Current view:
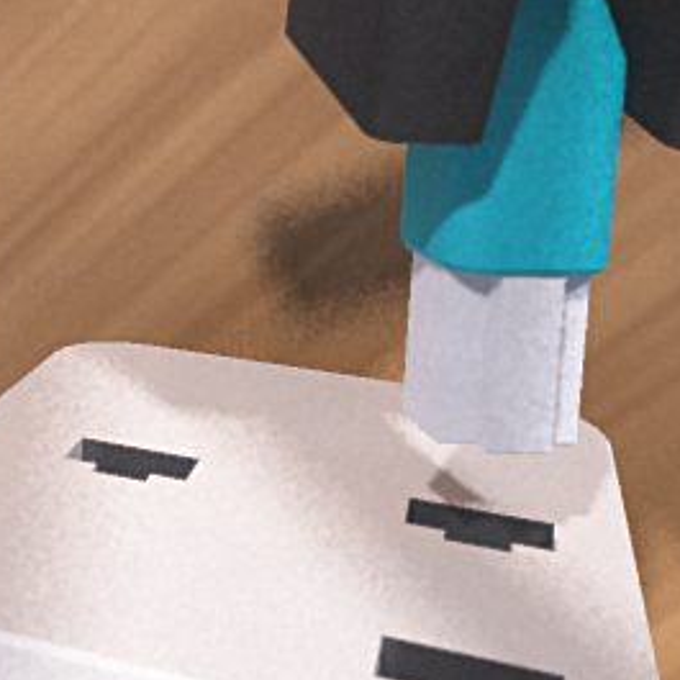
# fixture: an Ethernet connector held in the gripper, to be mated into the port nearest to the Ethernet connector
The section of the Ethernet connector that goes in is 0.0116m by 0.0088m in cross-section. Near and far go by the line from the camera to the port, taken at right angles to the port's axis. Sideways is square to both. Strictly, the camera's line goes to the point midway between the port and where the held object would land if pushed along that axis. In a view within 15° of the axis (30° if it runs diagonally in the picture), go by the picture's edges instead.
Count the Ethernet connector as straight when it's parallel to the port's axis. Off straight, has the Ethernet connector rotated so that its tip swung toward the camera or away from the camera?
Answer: Away from the camera
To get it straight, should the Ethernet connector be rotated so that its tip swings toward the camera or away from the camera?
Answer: Toward the camera
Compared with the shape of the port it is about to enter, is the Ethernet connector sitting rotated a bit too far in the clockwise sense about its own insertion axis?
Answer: No
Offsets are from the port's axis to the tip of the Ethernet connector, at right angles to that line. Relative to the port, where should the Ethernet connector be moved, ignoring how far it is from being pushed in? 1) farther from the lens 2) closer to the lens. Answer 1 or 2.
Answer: 1
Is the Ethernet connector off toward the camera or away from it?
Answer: toward
